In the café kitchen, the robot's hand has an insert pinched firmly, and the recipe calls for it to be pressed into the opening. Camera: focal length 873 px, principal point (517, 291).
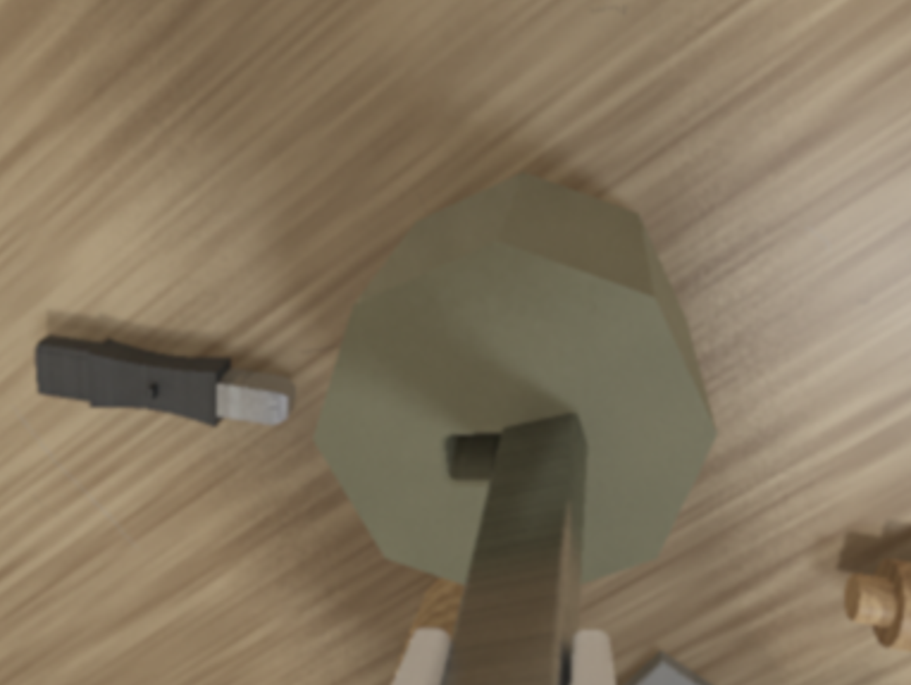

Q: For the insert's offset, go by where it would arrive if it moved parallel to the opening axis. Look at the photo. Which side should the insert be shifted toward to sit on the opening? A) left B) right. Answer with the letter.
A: A
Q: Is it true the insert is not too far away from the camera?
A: Yes
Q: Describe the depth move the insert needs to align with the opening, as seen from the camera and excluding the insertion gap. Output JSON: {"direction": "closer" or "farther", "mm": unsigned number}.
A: {"direction": "farther", "mm": 7.1}
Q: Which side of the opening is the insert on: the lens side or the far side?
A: the lens side
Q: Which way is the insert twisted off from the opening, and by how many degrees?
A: Counterclockwise, 13°
